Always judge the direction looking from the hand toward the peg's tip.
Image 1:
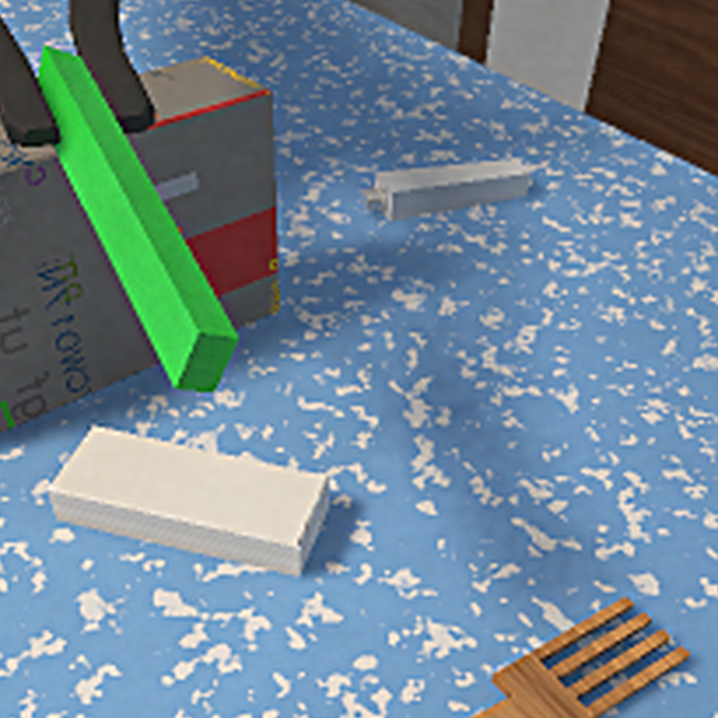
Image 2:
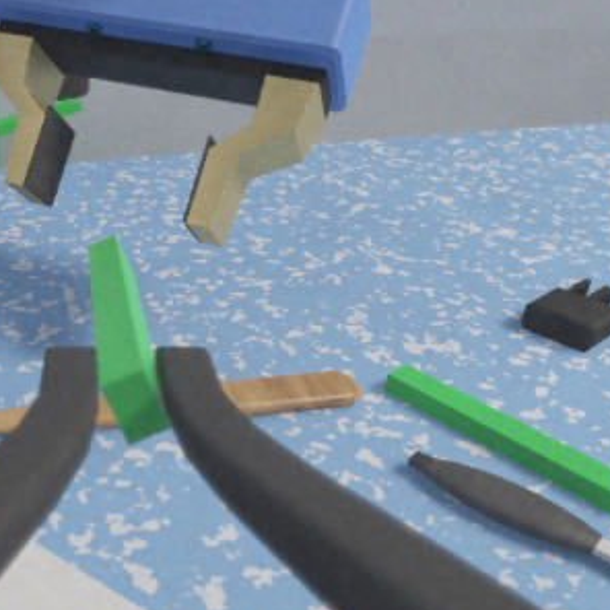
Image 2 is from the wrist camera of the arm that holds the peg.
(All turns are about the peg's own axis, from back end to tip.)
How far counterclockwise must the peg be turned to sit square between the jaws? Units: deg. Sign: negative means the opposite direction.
-25

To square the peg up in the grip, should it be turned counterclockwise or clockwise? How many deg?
Clockwise, 25°

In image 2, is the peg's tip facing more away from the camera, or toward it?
Away
